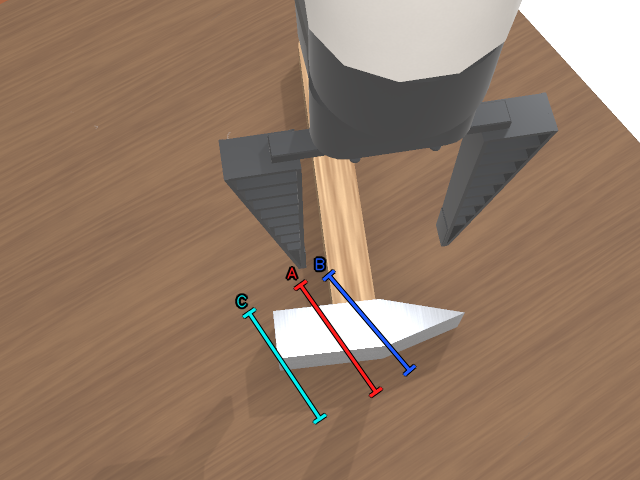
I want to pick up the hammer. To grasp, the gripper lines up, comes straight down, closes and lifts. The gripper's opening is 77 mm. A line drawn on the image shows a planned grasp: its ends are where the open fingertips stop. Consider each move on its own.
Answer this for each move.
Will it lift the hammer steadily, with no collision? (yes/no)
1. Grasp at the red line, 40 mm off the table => no
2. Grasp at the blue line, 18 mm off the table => no
